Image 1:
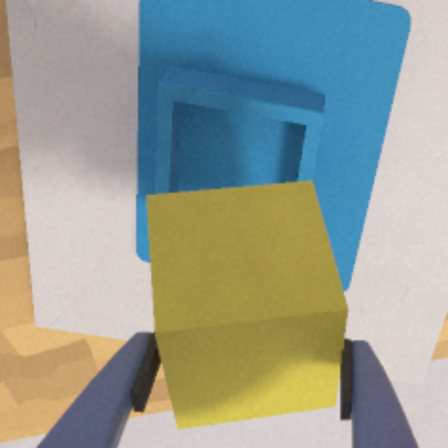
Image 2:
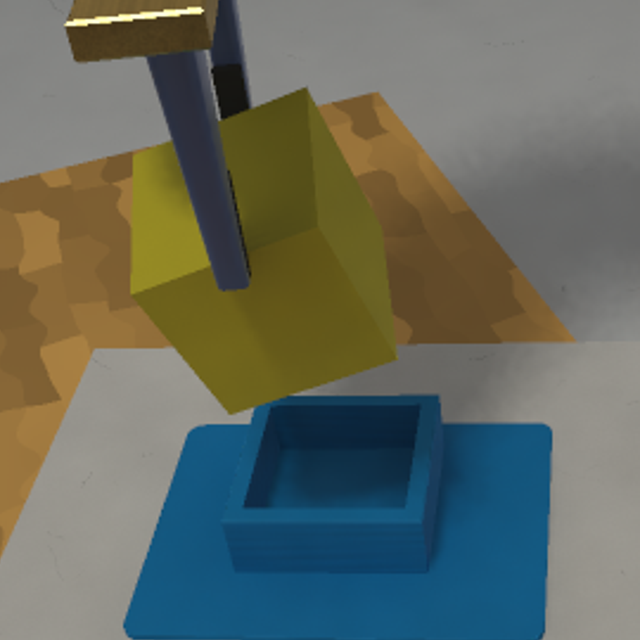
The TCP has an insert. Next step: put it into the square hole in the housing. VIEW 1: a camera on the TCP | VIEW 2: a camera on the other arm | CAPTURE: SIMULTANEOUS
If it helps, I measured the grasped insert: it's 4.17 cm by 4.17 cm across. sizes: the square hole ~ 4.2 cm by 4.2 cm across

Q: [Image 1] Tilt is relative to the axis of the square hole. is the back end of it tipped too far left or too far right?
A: right
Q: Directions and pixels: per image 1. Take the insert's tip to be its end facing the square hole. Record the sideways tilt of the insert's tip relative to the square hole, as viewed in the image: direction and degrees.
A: Left, 18°
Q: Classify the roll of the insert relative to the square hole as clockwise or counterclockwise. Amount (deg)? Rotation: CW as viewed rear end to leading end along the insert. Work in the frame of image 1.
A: 8° counterclockwise
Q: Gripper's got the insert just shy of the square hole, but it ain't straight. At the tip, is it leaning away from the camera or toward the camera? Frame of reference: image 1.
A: Toward
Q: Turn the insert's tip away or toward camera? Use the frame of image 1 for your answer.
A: away
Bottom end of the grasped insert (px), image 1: x=234, y=245
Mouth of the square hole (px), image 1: x=233, y=174
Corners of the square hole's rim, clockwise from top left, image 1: x=172, y=100, x=306, y=125, x=287, y=240, x=167, y=220
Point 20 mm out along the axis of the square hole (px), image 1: x=225, y=201
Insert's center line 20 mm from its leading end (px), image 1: x=244, y=301
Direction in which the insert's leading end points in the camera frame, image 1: [-0.20, -0.78, 0.59]
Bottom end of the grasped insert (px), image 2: x=307, y=319
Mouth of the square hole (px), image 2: x=334, y=454
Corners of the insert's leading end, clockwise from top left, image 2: x=225, y=283, x=381, y=227, x=397, y=359, x=229, y=415
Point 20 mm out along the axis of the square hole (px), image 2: x=324, y=393
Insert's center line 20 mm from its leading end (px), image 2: x=269, y=262
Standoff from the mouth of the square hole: 46.5 mm
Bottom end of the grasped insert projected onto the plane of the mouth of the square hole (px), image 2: x=333, y=470
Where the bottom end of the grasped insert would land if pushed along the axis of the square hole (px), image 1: x=253, y=176
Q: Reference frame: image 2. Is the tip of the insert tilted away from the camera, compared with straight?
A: Yes
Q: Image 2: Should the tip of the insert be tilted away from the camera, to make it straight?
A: No
